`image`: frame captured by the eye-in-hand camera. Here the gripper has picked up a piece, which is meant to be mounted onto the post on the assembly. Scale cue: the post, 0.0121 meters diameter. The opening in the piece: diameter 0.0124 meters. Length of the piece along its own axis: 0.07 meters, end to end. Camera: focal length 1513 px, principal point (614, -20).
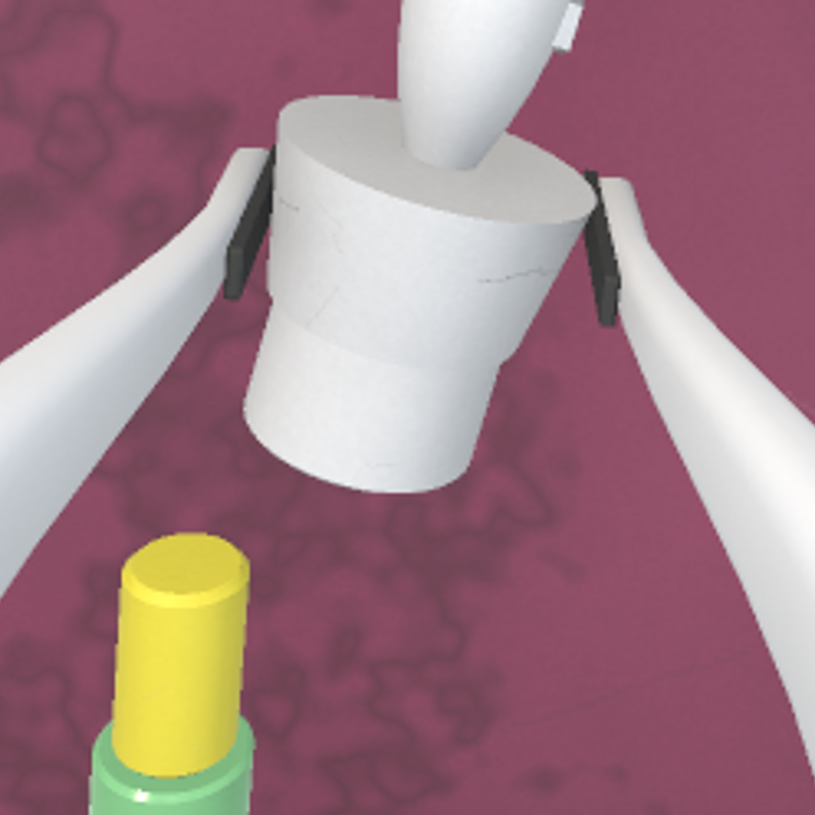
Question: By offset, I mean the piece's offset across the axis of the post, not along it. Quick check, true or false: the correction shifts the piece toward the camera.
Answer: True

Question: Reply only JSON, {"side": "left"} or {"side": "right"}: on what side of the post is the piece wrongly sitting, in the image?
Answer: {"side": "right"}

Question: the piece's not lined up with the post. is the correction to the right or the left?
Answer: to the left

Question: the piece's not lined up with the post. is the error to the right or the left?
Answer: to the right

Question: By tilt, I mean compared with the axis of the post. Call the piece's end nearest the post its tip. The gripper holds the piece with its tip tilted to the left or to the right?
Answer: The tip is tilted to the left.
